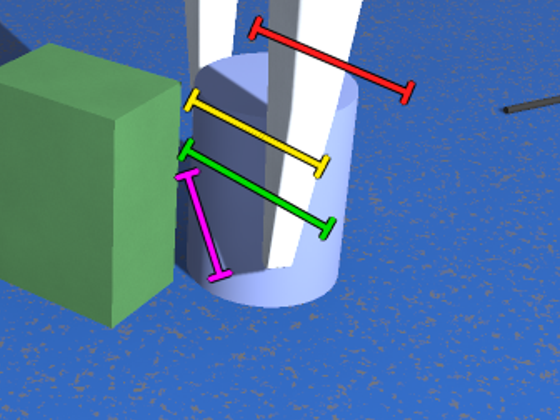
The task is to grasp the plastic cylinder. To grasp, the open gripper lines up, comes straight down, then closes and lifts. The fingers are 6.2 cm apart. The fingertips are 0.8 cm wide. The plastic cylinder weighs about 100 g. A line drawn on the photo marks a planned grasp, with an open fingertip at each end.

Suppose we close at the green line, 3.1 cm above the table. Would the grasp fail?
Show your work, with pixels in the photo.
Open fingertips: (186, 149) and (327, 228)
Way in: clear.
The fingers overlap it by 3.2 cm from their tips.
Width at the pads: 4.6 cm
Once gripped, the pads press on it about 10° from head-on.
Weight: about 100 g
Center of mass: (268, 177), 0.8 cm horizontally from the middle of where it's gripped
The pads can hold that.
Answer: No
